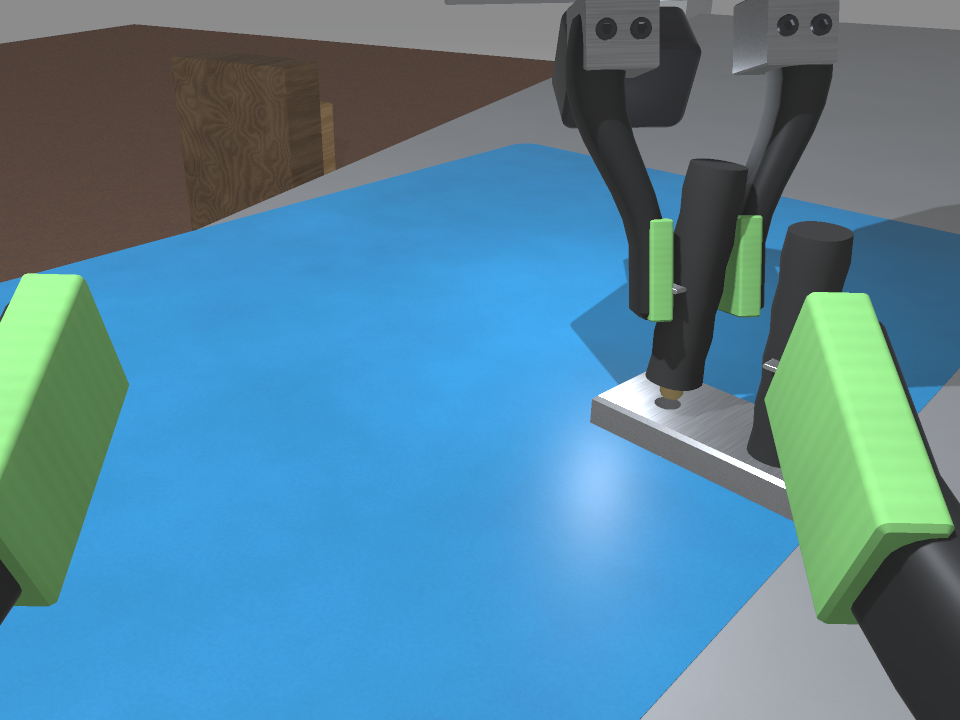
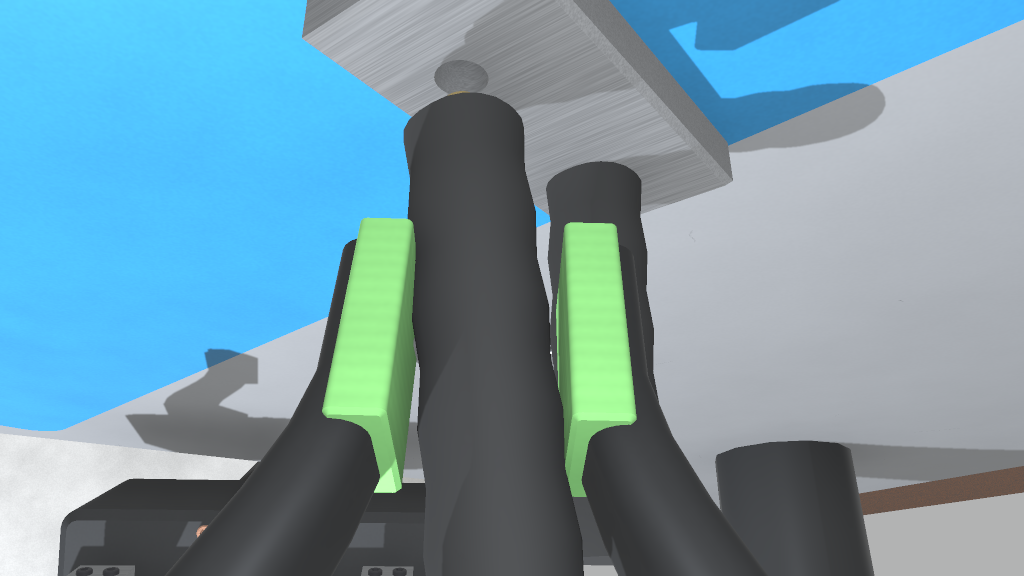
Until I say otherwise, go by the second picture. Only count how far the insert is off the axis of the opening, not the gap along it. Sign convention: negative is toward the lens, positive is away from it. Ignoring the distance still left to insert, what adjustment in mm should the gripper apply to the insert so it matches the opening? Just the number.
-1.4
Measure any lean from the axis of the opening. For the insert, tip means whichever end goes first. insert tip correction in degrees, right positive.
5
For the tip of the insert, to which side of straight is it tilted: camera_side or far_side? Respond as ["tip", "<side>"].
["tip", "far_side"]
